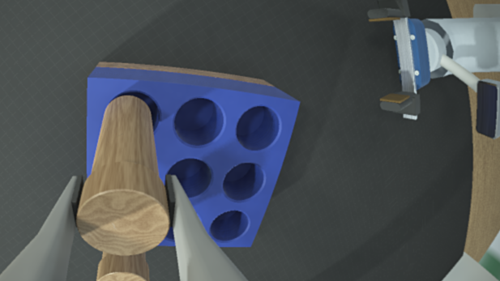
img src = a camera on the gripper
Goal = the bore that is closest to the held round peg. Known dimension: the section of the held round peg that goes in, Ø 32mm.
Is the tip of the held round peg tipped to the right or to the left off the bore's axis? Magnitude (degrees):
0°
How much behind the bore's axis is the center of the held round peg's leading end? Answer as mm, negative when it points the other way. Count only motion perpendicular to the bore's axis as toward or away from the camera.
-0.7
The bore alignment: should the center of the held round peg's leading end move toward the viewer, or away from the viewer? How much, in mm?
Away, 0.7 mm
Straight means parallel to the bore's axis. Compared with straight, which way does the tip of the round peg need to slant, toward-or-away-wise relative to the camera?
Away from the camera
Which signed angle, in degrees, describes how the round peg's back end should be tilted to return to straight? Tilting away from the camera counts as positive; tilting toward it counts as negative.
-5°
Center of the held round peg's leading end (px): [127, 117]
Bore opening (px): [133, 117]
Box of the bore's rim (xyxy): [107, 92, 159, 141]
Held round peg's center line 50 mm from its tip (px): [125, 155]
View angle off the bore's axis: 19°
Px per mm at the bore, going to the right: 1.5
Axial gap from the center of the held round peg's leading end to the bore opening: 2.3 mm
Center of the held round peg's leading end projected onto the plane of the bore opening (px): [127, 116]
